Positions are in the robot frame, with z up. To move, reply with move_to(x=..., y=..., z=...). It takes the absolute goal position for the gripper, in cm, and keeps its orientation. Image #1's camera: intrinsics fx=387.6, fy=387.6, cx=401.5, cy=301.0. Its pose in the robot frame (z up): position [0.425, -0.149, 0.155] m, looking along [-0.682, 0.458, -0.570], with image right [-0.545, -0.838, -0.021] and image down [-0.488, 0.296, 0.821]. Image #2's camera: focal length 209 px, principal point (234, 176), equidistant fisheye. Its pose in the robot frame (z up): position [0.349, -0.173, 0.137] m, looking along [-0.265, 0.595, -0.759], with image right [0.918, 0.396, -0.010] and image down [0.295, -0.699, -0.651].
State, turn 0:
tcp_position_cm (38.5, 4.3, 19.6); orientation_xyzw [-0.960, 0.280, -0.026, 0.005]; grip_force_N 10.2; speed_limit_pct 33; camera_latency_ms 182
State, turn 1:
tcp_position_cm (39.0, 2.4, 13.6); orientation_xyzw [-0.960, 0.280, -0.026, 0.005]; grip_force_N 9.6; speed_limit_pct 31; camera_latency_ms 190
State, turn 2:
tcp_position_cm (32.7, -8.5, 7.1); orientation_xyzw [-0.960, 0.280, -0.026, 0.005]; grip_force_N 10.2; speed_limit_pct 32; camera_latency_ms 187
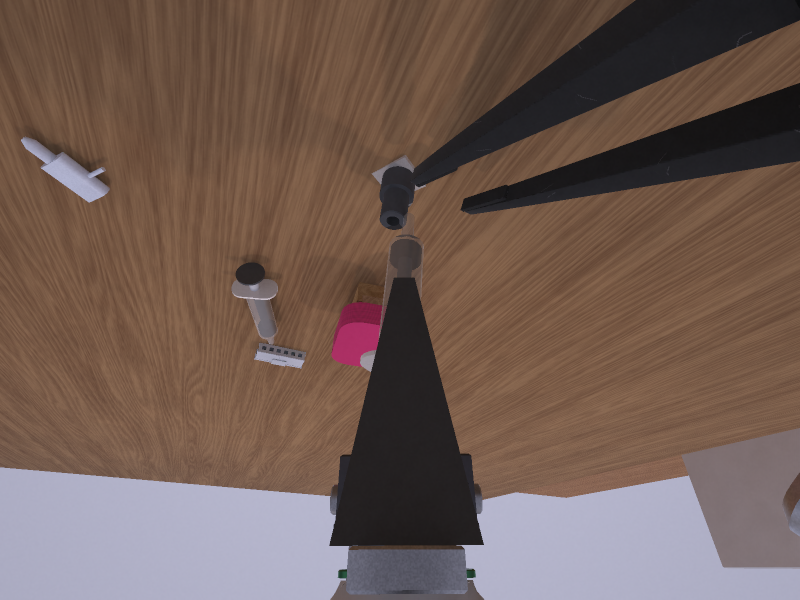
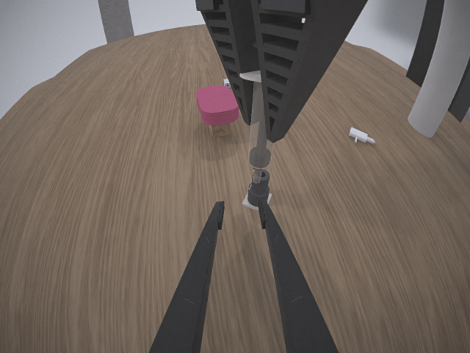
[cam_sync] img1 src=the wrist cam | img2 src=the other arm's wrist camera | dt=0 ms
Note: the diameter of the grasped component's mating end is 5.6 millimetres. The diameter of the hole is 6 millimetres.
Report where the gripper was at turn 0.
(38.5, 4.3, 19.6)
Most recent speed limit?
32%
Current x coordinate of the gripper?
32.7 cm
